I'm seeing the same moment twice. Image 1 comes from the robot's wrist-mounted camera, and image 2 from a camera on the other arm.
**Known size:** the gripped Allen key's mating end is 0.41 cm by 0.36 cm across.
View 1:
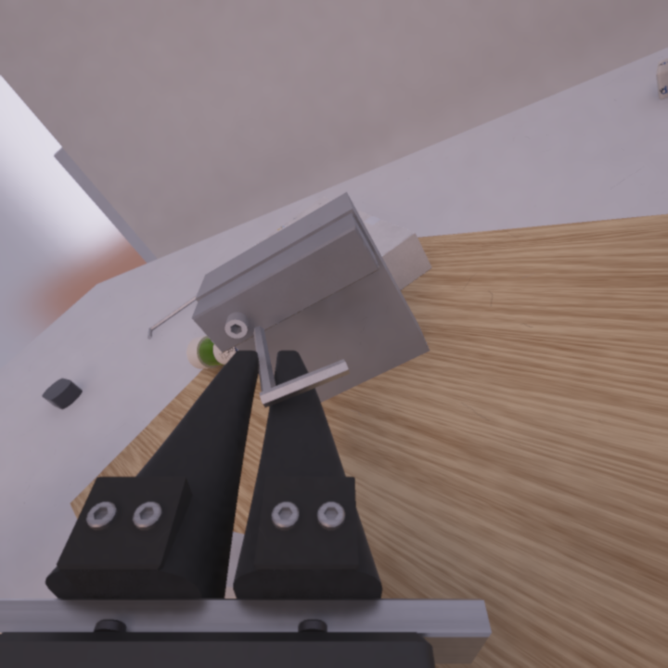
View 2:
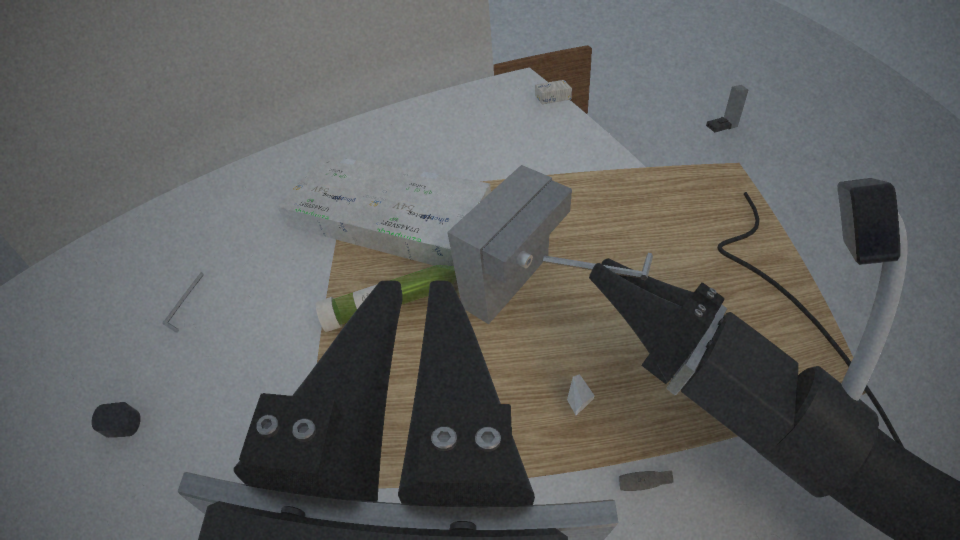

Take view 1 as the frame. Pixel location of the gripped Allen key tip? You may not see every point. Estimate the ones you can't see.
(258, 330)
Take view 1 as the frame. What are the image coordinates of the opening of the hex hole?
(236, 329)
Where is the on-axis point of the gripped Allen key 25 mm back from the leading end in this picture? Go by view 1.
(262, 352)
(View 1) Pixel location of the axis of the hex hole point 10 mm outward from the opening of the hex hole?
(232, 343)
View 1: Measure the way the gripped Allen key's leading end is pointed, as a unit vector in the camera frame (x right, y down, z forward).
[-0.21, -0.29, 0.94]
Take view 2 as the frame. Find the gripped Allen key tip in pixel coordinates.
(543, 258)
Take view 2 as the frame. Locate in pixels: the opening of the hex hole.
(528, 261)
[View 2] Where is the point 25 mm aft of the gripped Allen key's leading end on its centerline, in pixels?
(584, 265)
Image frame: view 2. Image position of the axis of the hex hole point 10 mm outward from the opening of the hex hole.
(543, 269)
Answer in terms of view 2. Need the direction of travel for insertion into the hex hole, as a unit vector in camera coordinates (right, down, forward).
[-0.78, -0.44, 0.44]
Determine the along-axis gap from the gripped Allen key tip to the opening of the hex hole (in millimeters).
4.6
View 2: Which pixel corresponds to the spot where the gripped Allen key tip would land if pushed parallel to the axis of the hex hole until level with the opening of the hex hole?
(537, 255)
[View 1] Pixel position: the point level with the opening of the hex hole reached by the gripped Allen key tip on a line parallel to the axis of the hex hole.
(259, 324)
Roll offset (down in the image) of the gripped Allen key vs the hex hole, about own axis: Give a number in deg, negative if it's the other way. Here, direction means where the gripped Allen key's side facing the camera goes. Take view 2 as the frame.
-13
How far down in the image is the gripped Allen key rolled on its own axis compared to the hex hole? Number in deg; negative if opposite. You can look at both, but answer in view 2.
-13
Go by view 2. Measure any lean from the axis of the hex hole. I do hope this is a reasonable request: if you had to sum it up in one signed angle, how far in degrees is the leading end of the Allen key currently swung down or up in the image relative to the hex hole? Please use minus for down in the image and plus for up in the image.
-17°
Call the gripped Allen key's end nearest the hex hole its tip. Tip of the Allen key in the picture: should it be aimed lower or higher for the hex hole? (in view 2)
higher
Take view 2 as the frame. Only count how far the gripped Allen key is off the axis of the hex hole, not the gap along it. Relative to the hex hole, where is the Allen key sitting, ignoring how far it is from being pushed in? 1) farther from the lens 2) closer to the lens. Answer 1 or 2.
1
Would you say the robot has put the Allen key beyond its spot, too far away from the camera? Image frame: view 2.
Yes
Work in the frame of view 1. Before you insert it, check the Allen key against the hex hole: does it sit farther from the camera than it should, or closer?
Closer
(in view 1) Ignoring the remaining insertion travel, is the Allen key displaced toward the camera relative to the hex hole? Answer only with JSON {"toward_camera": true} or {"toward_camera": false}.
{"toward_camera": true}
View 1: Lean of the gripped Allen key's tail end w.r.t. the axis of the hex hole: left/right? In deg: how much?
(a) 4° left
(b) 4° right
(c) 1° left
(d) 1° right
b
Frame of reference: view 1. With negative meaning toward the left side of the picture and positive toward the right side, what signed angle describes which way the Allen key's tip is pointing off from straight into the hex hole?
-4°
